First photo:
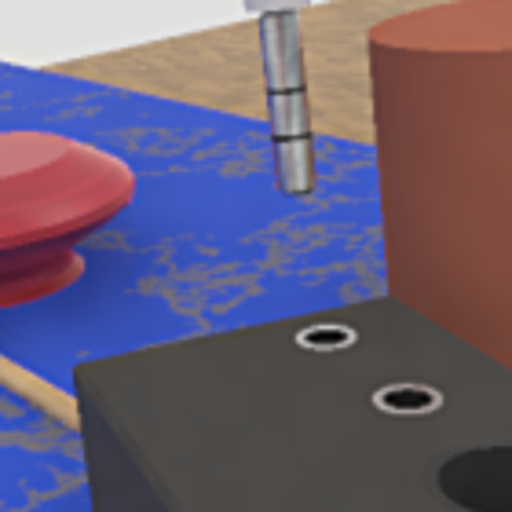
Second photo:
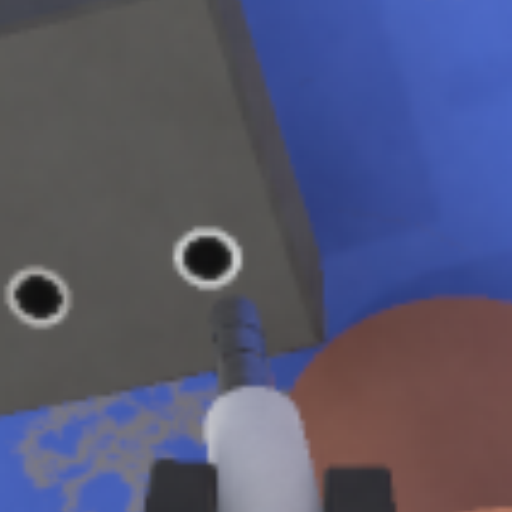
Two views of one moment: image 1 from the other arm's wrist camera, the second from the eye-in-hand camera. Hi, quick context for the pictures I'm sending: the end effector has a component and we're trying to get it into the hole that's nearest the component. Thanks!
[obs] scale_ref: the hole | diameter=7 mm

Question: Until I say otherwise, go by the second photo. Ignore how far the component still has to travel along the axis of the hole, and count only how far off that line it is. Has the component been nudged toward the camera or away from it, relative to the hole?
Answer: Toward it
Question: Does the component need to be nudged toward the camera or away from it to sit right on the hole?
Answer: Away from it
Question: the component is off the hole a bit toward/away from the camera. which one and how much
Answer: toward, 2.3 mm
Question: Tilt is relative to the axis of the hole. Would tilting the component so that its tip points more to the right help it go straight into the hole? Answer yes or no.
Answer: yes
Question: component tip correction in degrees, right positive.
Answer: 6
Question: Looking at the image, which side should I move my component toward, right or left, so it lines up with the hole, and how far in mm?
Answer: Left, 4.2 mm
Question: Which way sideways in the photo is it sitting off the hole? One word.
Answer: right
